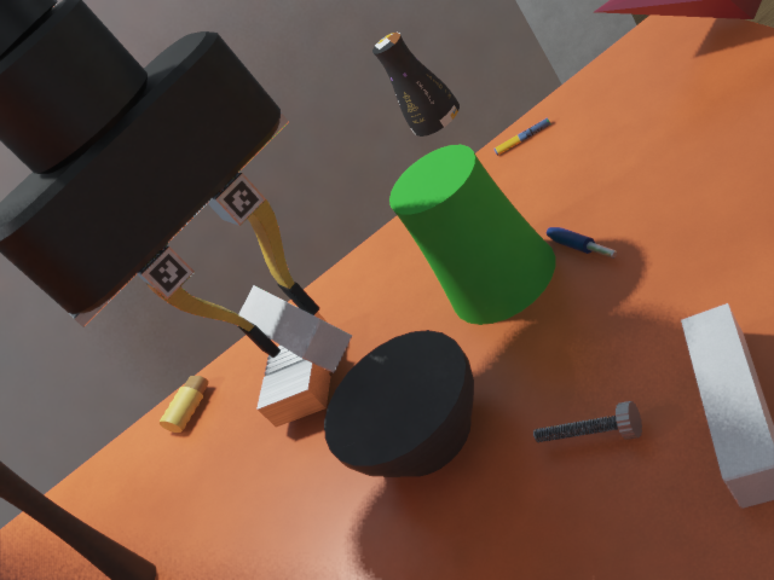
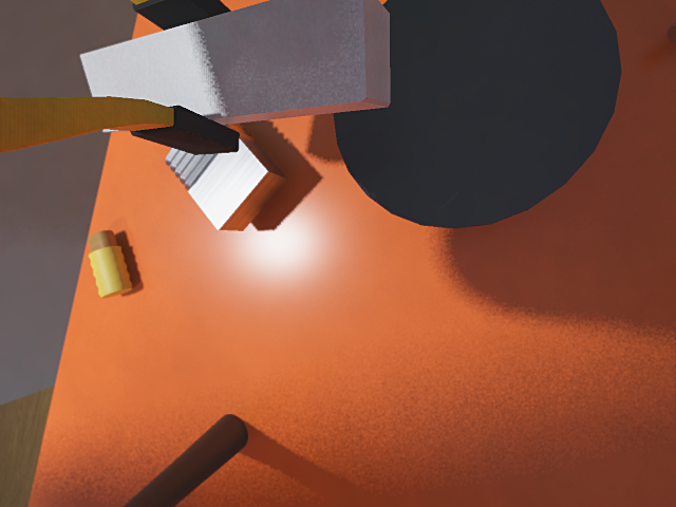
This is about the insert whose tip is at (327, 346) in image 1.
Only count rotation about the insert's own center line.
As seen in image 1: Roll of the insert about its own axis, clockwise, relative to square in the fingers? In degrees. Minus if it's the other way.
-18
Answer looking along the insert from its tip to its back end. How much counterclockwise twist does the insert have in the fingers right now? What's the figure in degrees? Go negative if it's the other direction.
18
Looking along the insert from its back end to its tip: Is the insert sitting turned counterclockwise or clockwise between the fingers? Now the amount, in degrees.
18° clockwise
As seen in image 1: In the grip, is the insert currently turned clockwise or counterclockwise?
Counterclockwise
